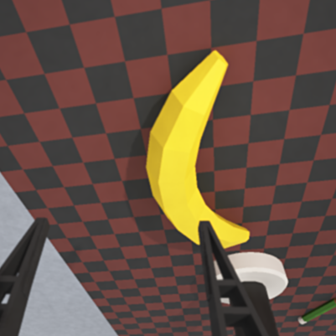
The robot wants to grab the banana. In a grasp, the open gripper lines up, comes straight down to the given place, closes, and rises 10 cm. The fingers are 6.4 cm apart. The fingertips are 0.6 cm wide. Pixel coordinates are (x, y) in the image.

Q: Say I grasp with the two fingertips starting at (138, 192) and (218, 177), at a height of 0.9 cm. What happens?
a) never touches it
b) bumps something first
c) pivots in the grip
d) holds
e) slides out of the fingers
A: d
